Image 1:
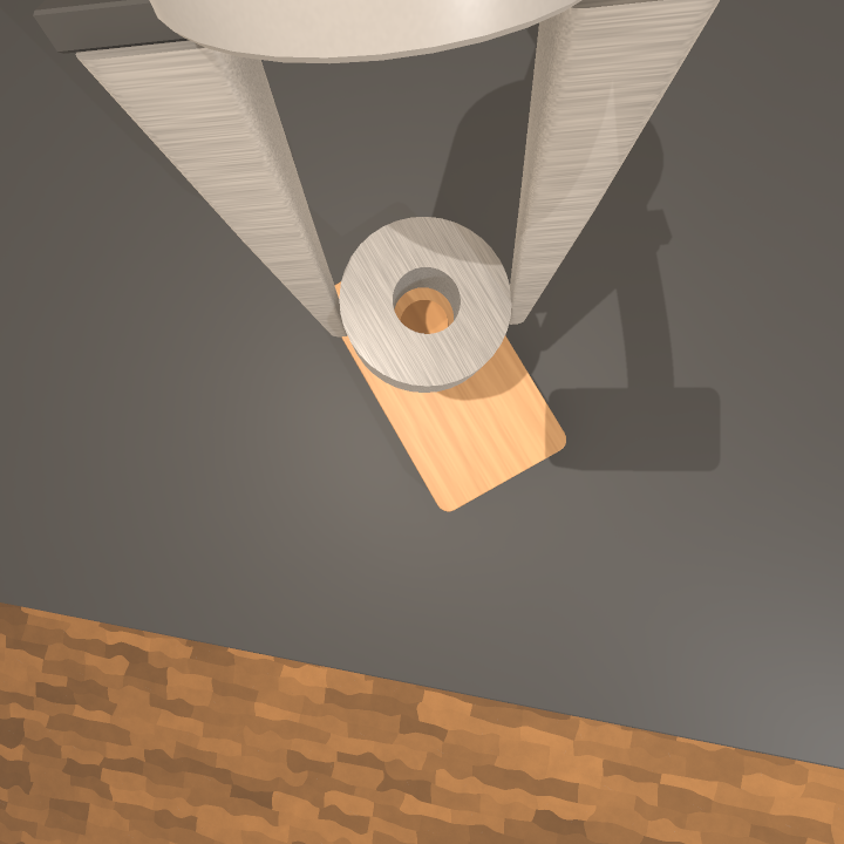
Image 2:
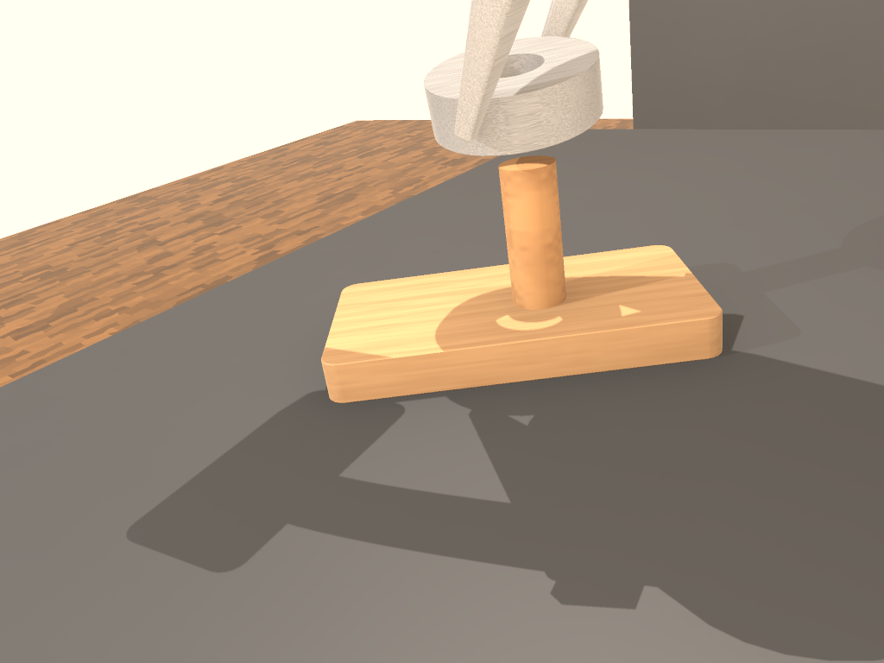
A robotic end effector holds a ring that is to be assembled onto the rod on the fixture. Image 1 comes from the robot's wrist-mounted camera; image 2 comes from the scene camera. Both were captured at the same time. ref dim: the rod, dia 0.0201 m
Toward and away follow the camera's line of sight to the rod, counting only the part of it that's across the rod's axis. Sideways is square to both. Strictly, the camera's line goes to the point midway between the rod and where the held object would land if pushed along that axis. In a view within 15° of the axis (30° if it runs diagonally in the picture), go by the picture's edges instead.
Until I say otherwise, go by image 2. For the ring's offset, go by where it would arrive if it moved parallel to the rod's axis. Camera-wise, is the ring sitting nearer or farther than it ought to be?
nearer

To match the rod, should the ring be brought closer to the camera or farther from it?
Farther

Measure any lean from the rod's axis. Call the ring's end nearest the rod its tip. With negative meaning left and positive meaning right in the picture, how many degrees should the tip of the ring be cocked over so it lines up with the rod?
-2°

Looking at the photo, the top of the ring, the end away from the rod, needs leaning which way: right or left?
right

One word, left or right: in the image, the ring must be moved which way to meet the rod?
right

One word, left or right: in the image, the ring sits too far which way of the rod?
left

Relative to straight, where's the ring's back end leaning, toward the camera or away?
It's leaning toward the camera.

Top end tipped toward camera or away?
toward
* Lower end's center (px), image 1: (423,317)
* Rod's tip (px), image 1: (423,323)
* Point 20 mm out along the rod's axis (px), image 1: (416,310)
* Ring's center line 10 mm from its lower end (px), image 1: (425,308)
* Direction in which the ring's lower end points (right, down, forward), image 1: [-0.07, 0.06, 1.00]
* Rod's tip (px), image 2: (526,162)
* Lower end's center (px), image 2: (517,119)
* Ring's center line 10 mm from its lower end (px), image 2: (513,91)
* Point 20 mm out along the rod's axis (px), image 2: (521,104)
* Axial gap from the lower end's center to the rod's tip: 15.4 mm
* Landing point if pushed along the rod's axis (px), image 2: (521,164)
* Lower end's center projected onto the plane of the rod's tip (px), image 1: (428,326)
